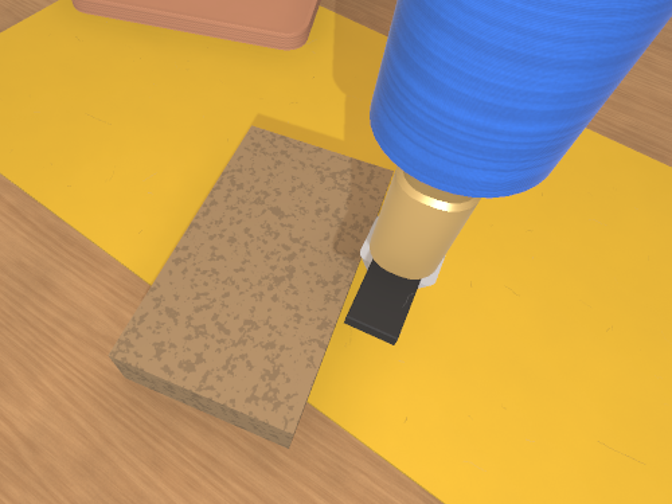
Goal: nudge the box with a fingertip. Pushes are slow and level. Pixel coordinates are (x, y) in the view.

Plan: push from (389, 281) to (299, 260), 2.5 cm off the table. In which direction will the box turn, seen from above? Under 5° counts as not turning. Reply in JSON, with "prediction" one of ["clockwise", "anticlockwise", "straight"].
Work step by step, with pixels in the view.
In the view, it goes mostly left.
The center of mass is at (268, 267). Projected to the push's height, it's at (268, 257).
The push's line passes through the center of mass.
Pushing left, through the center of mass, slides it with almost no turn.
Answer: {"prediction": "straight"}
